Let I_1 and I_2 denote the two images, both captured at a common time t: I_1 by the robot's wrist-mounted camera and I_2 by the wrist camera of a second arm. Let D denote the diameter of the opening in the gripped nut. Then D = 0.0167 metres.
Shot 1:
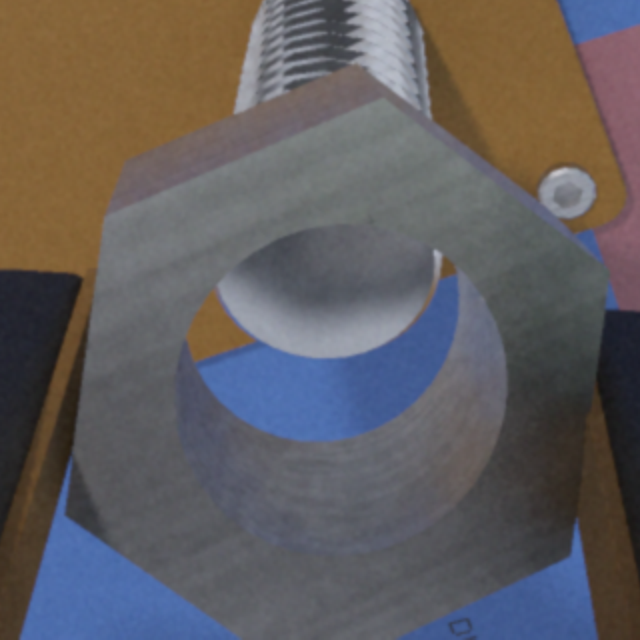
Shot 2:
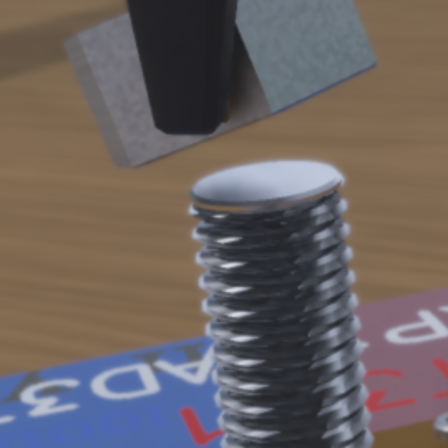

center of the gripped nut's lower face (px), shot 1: (322, 304)
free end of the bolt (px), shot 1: (324, 264)
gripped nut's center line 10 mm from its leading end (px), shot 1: (337, 364)
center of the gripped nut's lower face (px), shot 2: (243, 117)
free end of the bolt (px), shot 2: (264, 180)
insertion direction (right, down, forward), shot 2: [0.11, 0.95, 0.30]
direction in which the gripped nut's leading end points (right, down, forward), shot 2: [0.38, 0.91, 0.14]
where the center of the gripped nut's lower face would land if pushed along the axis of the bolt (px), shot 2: (251, 181)
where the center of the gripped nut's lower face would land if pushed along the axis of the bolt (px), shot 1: (326, 245)
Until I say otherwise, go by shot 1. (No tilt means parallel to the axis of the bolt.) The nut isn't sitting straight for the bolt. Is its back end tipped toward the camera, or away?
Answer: Toward
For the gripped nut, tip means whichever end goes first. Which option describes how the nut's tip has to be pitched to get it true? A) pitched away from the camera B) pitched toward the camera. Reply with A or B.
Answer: B
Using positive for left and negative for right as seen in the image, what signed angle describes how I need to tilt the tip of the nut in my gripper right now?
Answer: -5°
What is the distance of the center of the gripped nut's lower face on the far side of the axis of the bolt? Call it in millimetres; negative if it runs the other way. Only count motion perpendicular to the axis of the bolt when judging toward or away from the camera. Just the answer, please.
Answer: -1.4
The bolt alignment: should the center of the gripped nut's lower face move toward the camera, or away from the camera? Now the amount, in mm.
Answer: away, 1.4 mm
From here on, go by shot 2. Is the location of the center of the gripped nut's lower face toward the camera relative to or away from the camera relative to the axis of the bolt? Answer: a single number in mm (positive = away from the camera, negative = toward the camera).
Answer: 0.3
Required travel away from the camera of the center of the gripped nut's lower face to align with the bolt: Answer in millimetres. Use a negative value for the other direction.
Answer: -0.3
